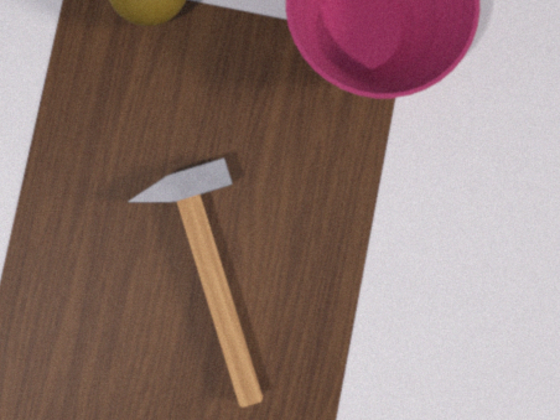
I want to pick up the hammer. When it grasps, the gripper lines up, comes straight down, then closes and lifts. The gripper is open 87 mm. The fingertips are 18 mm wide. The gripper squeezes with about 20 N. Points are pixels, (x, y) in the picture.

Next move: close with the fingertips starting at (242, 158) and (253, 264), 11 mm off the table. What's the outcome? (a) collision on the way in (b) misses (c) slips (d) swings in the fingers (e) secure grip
b
